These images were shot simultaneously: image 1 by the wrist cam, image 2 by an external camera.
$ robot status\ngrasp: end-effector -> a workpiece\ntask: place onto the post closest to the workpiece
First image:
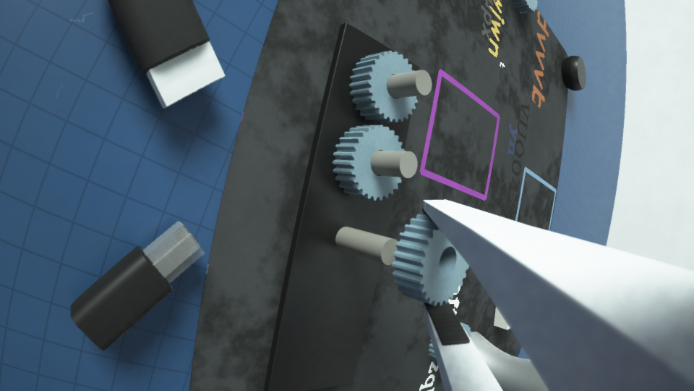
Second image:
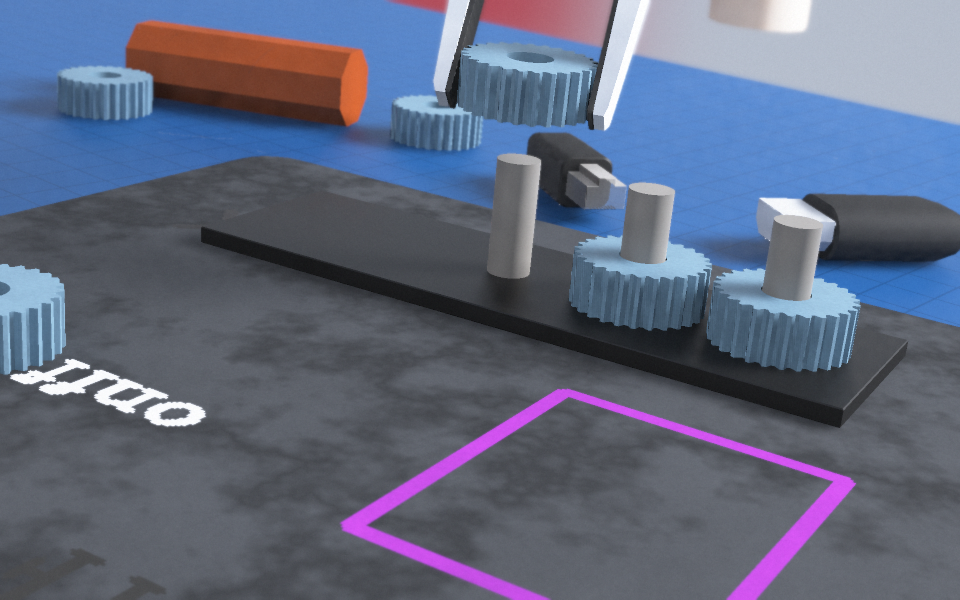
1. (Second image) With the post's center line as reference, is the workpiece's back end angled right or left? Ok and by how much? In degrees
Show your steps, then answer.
Leading end at (524,108)
10 mm back along its center line: (529,63)
If it were straight, that would be at (529,63)
The difference has a component of 0.5 px right
At about 4.66 px/mm, that's 0.5 / 4.66 = 0.1 mm
Its back end leans asin(0.1 / 10) = 1° that way, so its leading end points left
Answer: right, 1 deg
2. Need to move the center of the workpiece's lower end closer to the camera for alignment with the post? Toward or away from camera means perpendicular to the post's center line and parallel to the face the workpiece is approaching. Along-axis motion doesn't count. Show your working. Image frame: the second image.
The second image: leading end at (524,108), post at (519,159)
The first image: leading end at (420,255), post at (390,252)
Let g be the gap along the axis, d the offset away from the second image's camera, and s the offset to the right in the second image
s ≈ 0.1 mm
In the second image it looks 10.9 mm out along the axis: 0.97 g + 0.24 d = 10.9
In the first image it looks 10.3 mm out along the axis: 0.74 g - 0.55 d - 0.38 s = 10.3
Solving: g = 11.9 mm, d = -2.8 mm
Answer: no
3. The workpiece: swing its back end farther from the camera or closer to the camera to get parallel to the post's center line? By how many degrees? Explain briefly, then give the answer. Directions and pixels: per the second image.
If it were straight, the workpiece would be seen about 78° from end-on
It's seen about 76° from end-on
Its back end leans 78 - 76 = 2° closer to the camera, so its leading end points farther from the camera
Answer: farther, 2 deg
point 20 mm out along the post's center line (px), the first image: (434,264)
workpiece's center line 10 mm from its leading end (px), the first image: (444,261)
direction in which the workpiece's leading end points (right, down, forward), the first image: [-0.66, -0.08, 0.75]
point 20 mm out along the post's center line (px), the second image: (528,69)
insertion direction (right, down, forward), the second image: [-0.09, 0.94, 0.34]
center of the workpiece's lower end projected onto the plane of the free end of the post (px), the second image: (519,162)
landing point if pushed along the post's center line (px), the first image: (396,248)
